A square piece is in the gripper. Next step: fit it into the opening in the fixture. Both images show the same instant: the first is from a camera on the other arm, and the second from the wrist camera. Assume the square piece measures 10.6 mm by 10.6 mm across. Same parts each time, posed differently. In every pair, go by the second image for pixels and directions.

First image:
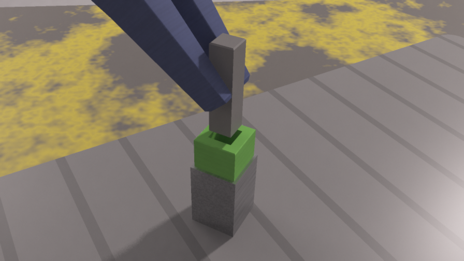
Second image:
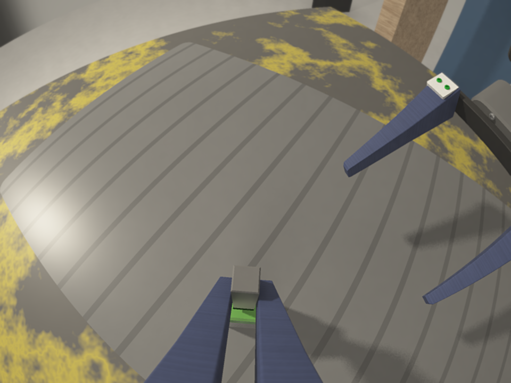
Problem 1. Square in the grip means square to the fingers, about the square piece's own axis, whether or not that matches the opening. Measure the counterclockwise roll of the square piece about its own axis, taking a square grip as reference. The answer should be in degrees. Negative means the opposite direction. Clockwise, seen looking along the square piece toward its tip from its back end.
0
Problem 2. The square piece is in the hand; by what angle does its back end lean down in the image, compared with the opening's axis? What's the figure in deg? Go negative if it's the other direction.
0
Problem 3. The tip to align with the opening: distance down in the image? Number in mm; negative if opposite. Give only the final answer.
0.0
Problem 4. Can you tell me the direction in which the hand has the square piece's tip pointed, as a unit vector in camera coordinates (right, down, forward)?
[-0.05, 0.54, 0.84]

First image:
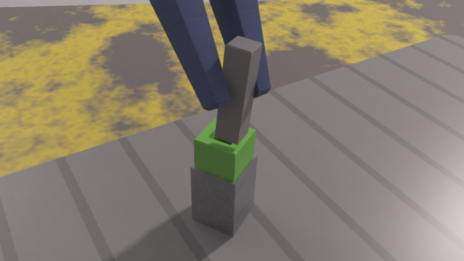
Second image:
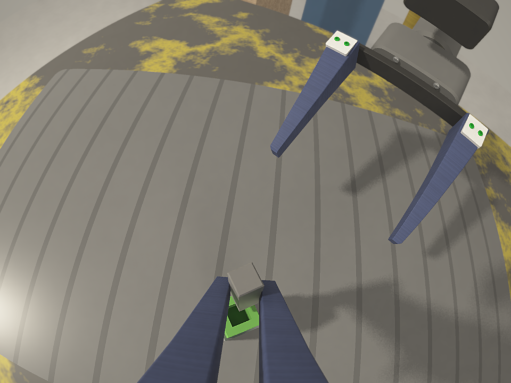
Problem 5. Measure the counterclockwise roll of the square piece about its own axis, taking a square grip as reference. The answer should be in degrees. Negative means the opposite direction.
30
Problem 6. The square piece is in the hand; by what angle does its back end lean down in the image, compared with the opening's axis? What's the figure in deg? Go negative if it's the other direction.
-2
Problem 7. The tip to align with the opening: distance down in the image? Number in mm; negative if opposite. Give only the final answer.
7.6
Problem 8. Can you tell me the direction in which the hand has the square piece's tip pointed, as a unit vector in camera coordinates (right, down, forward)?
[-0.05, 0.54, 0.84]

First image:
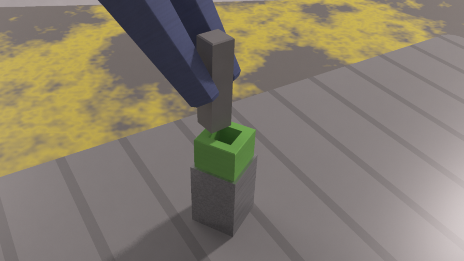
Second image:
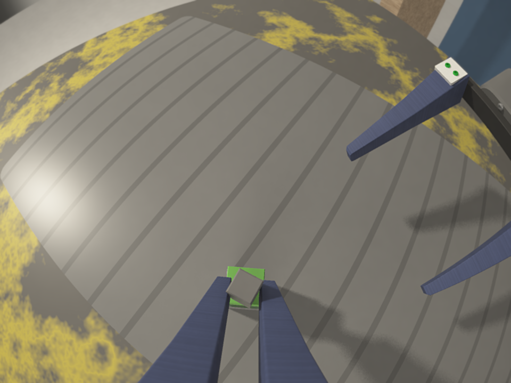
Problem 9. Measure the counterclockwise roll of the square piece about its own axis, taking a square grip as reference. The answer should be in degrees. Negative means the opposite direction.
-24
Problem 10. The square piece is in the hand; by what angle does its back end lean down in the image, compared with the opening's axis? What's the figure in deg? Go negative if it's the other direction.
0
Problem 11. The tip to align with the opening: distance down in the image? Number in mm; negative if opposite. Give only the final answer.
-5.4
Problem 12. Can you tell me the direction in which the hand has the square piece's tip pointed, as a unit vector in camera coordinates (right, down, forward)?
[-0.03, 0.44, 0.90]

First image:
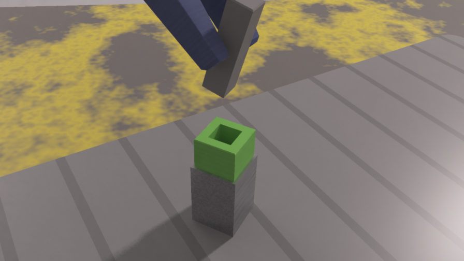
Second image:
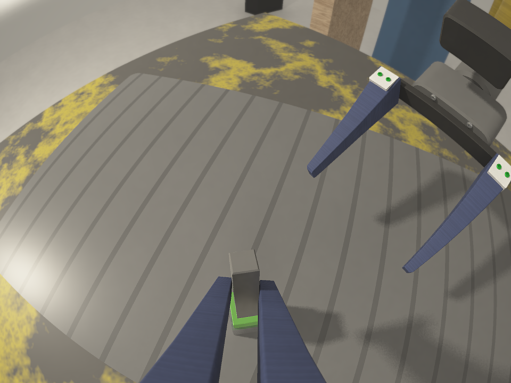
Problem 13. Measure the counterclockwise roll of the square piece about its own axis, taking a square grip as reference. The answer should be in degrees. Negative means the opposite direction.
13
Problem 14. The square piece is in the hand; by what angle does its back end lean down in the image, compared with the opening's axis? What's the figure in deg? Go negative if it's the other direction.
-15
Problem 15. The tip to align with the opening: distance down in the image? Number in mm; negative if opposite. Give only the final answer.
-5.2
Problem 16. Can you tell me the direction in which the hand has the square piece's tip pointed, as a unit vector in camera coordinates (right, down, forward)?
[0.00, 0.77, 0.64]

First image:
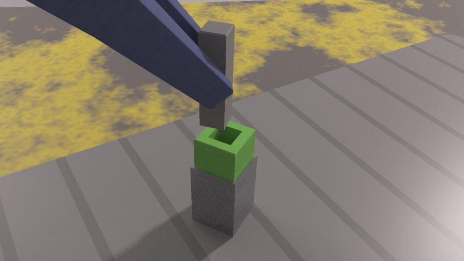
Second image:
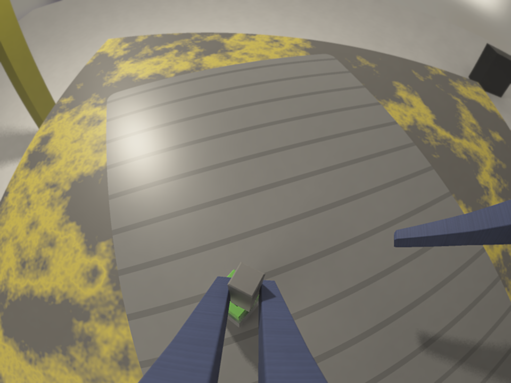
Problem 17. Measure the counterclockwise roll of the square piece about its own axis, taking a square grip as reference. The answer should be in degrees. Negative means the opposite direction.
-24
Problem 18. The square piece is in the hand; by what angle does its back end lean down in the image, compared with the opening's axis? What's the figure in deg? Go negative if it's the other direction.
0
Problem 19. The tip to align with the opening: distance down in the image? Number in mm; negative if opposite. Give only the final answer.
-5.2
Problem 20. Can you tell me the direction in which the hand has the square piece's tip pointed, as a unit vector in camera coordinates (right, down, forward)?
[-0.05, 0.54, 0.84]

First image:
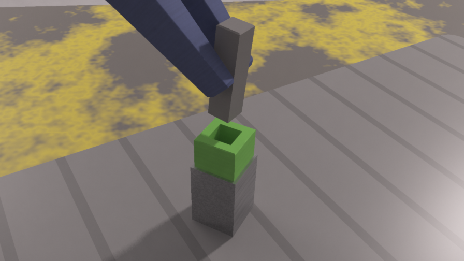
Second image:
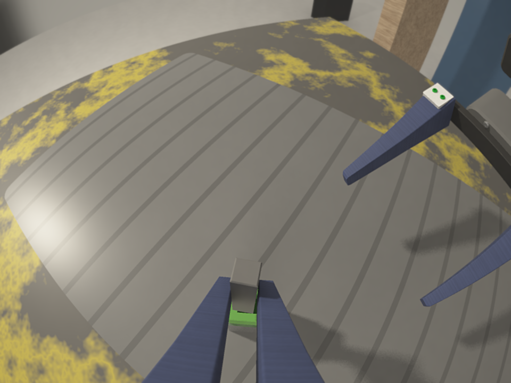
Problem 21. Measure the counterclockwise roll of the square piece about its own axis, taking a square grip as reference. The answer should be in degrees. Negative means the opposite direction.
-7
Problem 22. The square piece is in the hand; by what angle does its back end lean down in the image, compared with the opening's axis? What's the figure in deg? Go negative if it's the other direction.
-5
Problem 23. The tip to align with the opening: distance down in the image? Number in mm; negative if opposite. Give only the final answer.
-1.4
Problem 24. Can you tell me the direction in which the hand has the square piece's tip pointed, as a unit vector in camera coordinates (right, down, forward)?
[-0.05, 0.63, 0.77]
